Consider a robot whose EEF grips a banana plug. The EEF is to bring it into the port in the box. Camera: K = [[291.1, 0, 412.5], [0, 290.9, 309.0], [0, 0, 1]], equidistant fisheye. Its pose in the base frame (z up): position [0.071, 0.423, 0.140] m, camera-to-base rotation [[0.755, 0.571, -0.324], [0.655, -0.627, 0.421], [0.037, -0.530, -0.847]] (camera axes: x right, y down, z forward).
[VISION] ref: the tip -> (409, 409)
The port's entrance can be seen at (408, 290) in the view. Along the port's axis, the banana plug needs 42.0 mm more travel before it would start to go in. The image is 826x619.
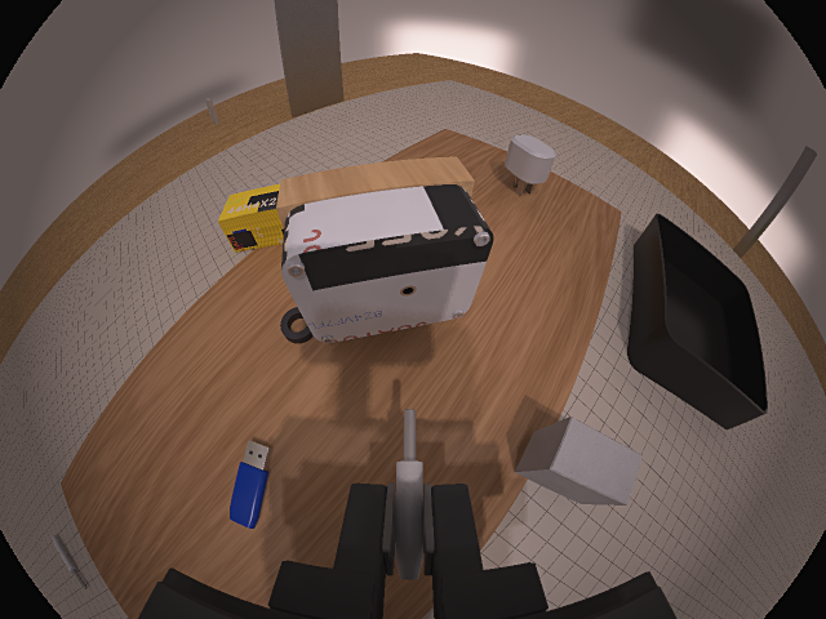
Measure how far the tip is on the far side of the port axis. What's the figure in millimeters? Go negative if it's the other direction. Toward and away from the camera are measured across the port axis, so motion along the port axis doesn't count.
5
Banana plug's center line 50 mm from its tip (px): (409, 563)
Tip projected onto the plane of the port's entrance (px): (384, 304)
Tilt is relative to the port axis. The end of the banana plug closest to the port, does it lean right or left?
It leans right.
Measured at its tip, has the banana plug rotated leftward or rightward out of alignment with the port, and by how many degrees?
Rightward, 13°
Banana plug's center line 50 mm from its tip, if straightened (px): (448, 553)
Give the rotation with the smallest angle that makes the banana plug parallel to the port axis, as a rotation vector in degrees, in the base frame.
[5, 7, 14]
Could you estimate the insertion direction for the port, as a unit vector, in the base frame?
[-0.82, 0.58, 0.00]
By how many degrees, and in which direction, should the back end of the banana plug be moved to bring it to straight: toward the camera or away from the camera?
10°, away from the camera
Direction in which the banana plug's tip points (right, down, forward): [0.00, -0.77, 0.64]
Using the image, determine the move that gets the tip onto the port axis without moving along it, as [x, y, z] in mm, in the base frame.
[5.4, 7.6, 6.6]
